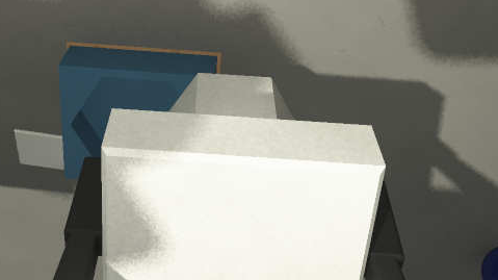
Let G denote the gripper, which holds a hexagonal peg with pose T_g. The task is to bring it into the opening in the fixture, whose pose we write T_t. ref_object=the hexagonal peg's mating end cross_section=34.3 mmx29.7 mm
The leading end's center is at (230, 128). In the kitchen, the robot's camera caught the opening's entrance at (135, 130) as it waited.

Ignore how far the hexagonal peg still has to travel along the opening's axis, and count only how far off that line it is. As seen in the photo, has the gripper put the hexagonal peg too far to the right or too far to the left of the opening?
It has put it too far to the right.
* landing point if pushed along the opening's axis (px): (231, 107)
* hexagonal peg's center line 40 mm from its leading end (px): (232, 255)

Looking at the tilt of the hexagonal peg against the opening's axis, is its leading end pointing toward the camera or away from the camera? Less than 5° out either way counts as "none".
none

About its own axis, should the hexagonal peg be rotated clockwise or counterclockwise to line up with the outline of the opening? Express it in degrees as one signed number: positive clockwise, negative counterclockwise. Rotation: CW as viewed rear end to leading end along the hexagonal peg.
-1

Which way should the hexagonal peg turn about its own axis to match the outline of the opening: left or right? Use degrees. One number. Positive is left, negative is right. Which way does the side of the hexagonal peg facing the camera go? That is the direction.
1
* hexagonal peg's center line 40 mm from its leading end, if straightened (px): (221, 250)
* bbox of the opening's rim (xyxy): [74, 77, 198, 179]

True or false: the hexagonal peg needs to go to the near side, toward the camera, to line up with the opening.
False

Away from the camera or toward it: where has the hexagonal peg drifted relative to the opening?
Toward it
